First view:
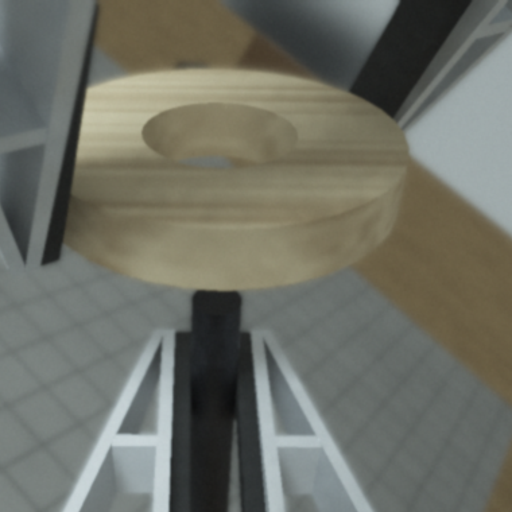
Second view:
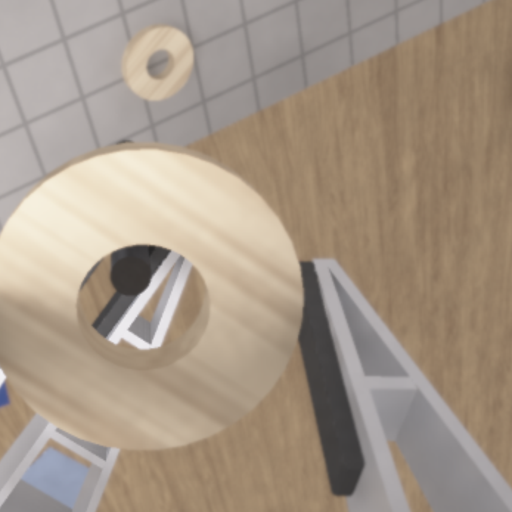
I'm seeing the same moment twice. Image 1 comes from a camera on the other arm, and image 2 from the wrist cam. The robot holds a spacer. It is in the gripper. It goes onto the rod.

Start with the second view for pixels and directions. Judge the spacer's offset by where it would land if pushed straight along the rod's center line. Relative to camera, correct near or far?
Far
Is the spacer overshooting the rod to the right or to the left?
right
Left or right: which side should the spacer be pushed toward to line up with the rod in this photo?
left
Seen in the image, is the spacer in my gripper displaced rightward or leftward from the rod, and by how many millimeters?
Rightward, 1.4 mm
